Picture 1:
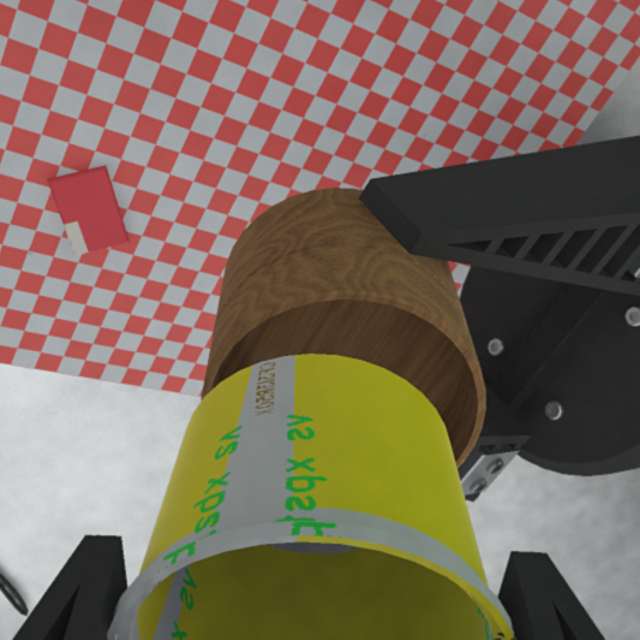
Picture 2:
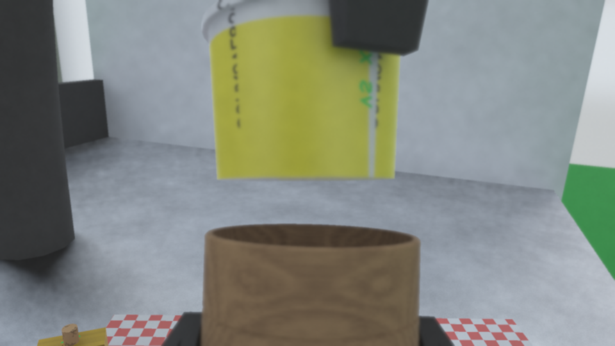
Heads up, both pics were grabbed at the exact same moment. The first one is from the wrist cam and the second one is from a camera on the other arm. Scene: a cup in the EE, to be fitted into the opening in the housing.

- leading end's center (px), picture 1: (316, 462)
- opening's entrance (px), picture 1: (343, 414)
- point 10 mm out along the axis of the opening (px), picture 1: (345, 453)
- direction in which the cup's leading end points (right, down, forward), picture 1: [0.03, -0.55, 0.84]
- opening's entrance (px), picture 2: (312, 233)
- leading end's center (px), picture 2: (305, 179)
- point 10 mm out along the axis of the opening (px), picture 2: (313, 190)
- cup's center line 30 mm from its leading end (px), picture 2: (305, 57)
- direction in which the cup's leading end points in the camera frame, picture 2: [0.01, 1.00, -0.04]
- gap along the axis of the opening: 13 mm
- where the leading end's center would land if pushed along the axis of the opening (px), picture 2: (304, 231)
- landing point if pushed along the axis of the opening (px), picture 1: (315, 412)

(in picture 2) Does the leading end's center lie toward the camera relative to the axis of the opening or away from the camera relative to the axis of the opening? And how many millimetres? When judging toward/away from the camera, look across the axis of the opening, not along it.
away, 4 mm

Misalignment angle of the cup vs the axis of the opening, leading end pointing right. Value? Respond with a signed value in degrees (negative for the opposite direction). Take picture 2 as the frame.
2.0

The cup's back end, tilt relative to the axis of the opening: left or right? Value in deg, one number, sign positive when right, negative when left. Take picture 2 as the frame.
-2.0

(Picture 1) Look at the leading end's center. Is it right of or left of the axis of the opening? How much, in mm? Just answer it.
left, 5 mm
